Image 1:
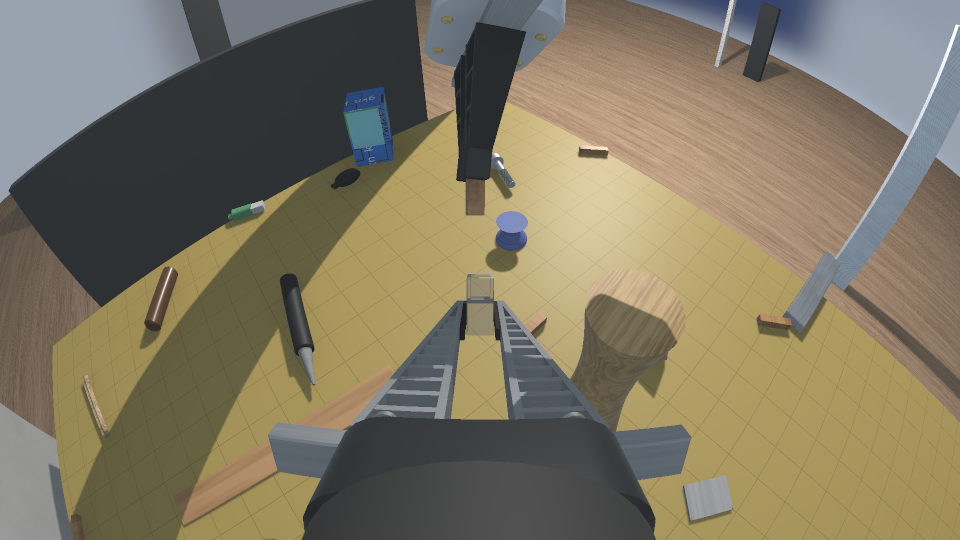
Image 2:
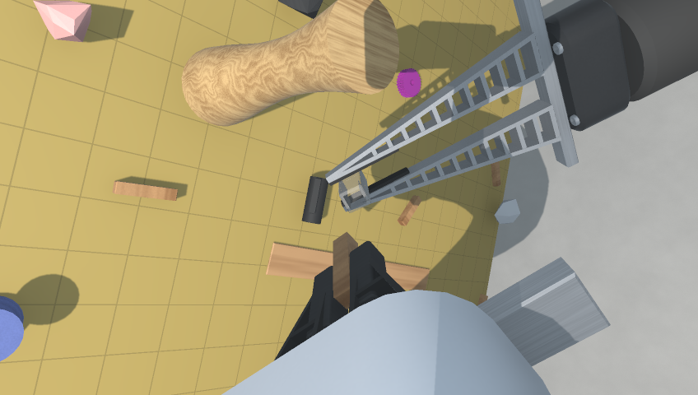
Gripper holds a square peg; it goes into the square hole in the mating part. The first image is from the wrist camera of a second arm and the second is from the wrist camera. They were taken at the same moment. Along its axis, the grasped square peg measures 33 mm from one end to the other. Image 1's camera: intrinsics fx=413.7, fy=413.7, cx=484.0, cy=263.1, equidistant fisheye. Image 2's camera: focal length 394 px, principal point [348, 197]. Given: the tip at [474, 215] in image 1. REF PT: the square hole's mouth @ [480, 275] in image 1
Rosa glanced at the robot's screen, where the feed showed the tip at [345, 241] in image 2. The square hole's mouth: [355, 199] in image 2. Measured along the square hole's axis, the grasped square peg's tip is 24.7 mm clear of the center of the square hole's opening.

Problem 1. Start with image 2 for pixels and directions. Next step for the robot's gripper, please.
Twist the square peg 12° clockwise, as seen from its tail end. Move the square peg 5.5 mm right and 5.1 mm toward the camera. Then push it straight in.

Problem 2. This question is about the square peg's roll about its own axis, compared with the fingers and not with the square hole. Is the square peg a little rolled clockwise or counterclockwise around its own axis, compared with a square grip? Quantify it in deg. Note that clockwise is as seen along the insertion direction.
0°

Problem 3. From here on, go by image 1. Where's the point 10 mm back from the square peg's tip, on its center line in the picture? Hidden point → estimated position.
[475, 192]

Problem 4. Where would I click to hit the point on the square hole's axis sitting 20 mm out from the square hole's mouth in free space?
[480, 226]

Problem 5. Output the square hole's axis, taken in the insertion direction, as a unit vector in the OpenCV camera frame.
[-0.01, 0.99, 0.10]

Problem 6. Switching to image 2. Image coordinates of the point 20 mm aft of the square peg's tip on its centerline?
[347, 273]

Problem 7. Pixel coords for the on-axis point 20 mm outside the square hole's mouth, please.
[357, 223]

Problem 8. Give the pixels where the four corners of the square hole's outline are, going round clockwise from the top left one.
[342, 196], [359, 188], [367, 202], [351, 210]

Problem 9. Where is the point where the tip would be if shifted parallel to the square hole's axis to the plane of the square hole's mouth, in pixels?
[343, 210]

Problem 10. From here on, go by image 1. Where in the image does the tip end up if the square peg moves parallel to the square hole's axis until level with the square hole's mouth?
[474, 273]
